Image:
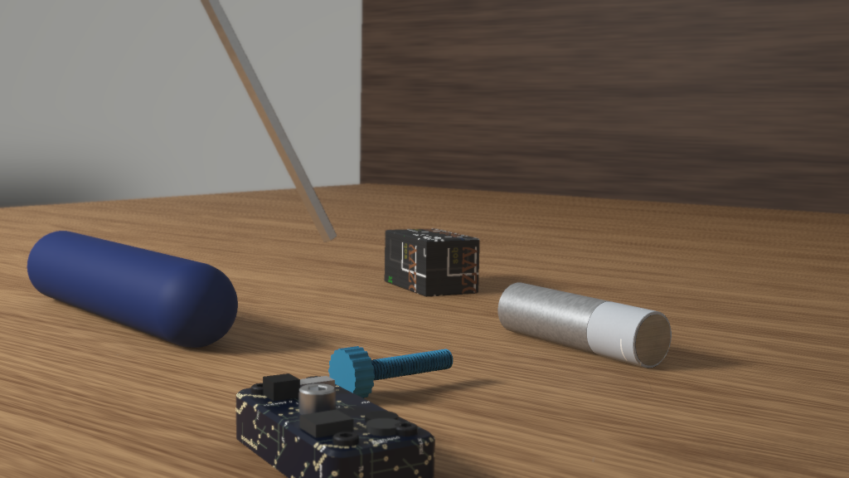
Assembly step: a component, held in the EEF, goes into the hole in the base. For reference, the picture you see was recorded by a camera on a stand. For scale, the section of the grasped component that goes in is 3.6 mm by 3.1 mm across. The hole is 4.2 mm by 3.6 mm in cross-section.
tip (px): x=330, y=238
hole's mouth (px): x=317, y=387
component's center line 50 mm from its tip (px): x=223, y=28
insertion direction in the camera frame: [-0.02, 0.99, 0.12]
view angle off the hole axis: 75°
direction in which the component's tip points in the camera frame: [0.40, 0.85, 0.34]
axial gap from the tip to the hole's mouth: 32.7 mm
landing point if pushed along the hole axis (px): x=329, y=384
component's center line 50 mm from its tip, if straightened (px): x=332, y=6
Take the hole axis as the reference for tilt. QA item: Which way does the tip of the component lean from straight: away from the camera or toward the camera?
The tip leans 13° away from the camera.
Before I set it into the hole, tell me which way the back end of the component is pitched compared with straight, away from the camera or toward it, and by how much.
Toward the camera by 13°
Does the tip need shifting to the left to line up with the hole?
yes
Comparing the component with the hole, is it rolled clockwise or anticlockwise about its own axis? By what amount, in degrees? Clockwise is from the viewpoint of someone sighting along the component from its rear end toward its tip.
Can't tell exactly from this view: probably between 21° clockwise and 8° anticlockwise. I'd look again from closer, or from another side.
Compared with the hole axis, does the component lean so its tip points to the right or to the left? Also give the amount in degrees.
right, 26°
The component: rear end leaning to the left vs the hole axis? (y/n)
yes
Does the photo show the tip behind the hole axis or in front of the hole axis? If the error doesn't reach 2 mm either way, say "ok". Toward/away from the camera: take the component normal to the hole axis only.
behind
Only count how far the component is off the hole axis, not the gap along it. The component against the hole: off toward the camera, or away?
away
